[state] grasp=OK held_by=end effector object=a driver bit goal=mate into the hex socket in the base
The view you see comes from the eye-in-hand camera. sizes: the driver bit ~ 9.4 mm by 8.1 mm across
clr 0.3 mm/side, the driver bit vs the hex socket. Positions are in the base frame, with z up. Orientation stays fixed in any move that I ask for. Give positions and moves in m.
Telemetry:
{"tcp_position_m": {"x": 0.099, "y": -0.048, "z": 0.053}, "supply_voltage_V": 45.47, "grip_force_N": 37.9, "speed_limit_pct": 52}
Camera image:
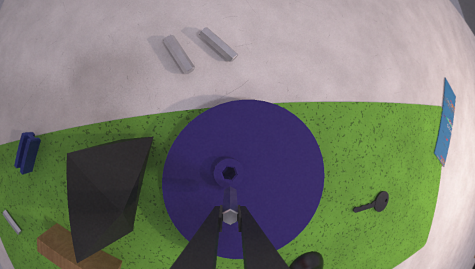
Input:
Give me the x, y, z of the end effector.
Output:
{"x": 0.099, "y": -0.048, "z": 0.053}
